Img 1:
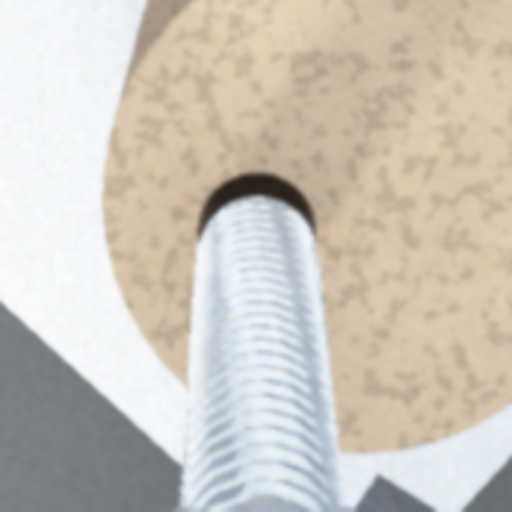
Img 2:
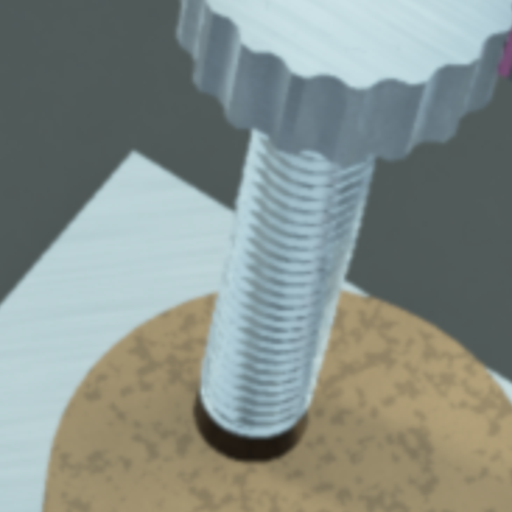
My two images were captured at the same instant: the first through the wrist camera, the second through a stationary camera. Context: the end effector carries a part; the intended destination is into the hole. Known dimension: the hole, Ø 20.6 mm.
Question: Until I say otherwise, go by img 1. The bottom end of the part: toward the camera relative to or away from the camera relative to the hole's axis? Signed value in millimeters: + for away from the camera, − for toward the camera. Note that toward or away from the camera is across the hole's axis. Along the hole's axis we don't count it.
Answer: 0.3
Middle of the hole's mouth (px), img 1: [257, 231]
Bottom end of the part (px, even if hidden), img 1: [257, 253]
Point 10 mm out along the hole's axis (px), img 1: [257, 258]
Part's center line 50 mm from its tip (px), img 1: [260, 432]
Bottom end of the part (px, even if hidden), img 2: [254, 391]
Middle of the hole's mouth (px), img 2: [250, 413]
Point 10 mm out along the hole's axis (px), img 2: [258, 383]
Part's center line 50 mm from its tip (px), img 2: [294, 225]
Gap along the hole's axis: 7.5 mm
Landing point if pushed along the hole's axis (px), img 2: [249, 413]
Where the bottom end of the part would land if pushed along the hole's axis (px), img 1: [257, 233]
